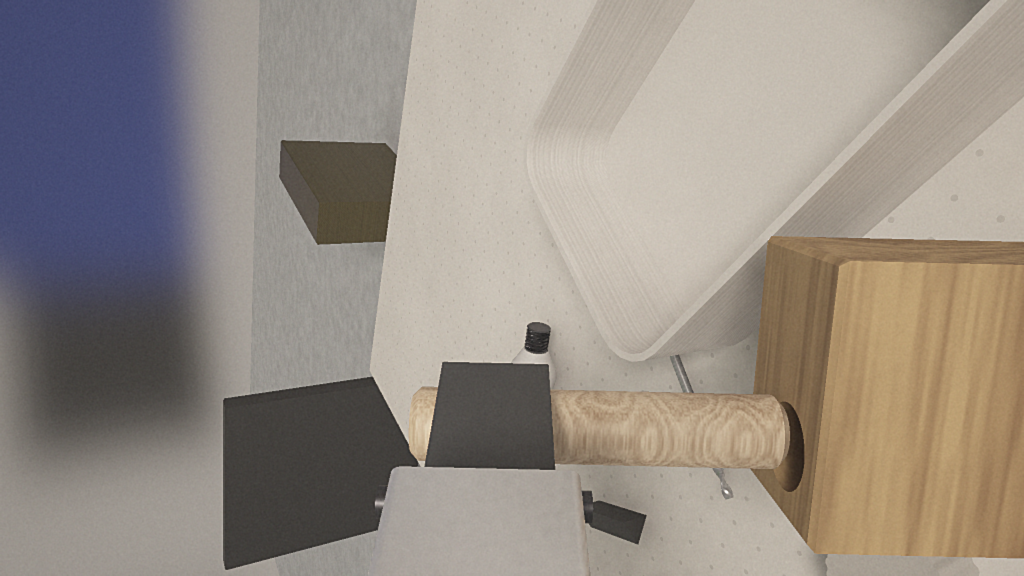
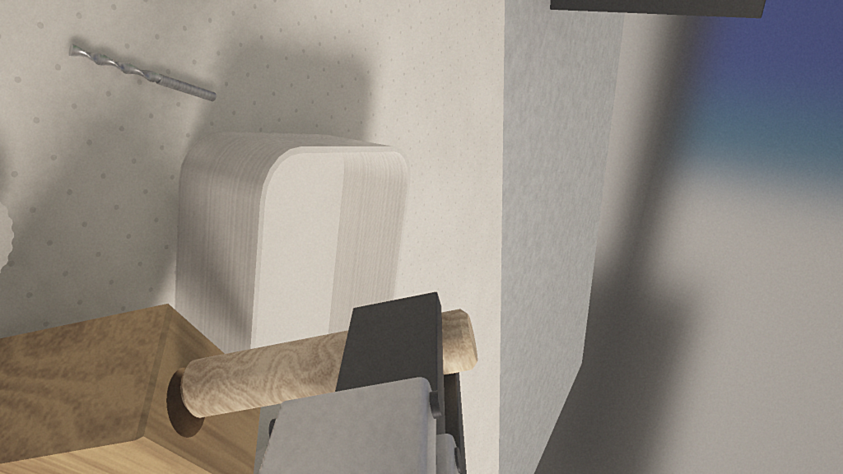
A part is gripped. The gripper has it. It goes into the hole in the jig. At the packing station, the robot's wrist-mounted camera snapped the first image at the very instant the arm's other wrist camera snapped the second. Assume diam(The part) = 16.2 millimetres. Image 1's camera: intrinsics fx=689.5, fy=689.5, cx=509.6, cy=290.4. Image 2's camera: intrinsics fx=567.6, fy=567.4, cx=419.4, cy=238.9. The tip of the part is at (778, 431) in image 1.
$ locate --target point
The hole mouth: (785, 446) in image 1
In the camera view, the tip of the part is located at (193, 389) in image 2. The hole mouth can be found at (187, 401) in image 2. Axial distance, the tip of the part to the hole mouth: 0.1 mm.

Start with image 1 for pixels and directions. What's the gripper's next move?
Move the part 3 mm down in the image and 3 mm closer to the camera. Then push it straight in.
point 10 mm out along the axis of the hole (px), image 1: (739, 445)
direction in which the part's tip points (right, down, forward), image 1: [1.00, 0.02, 0.00]
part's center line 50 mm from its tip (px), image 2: (361, 358)
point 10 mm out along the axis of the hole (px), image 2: (220, 395)
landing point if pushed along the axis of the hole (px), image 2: (193, 389)
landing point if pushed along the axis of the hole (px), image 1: (778, 431)
